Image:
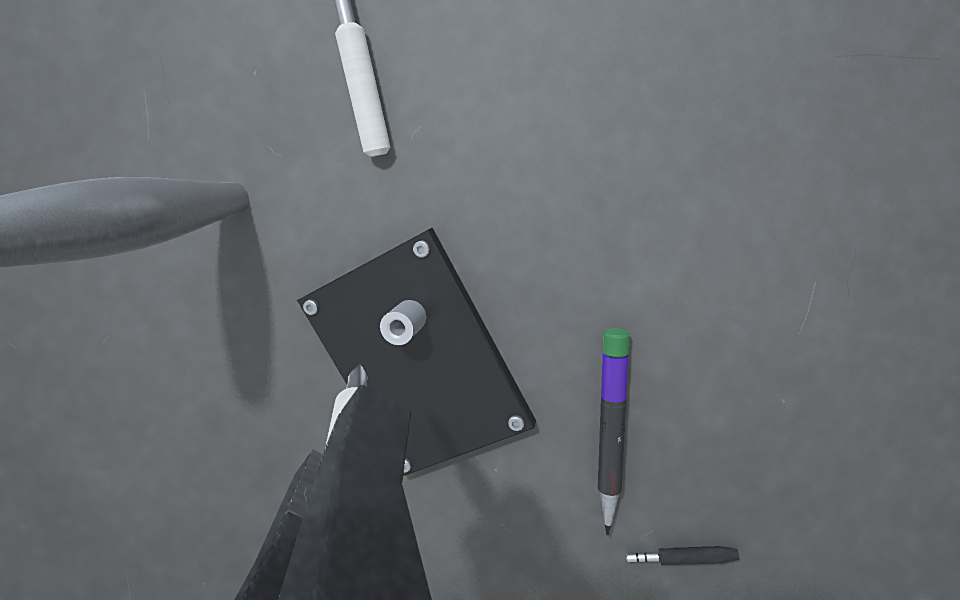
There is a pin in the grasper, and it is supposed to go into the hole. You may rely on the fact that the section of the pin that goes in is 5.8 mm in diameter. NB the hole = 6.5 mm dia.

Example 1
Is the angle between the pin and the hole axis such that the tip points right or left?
left

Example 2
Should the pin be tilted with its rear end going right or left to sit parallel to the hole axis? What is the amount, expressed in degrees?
21° left

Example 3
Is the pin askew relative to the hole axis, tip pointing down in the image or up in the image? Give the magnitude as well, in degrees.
4° up

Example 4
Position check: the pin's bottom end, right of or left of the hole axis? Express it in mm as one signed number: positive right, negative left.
-0.1

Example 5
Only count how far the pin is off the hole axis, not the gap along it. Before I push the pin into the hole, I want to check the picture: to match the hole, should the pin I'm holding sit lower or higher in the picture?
higher

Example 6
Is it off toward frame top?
No

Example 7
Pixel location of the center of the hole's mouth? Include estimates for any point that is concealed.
[396, 328]

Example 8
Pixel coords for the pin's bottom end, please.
[359, 365]

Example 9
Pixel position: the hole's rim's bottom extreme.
[396, 336]

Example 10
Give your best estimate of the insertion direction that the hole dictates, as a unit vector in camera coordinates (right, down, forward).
[0.22, -0.27, 0.94]

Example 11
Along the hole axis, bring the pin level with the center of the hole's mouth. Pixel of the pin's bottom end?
[396, 331]

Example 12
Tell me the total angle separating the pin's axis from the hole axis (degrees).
21
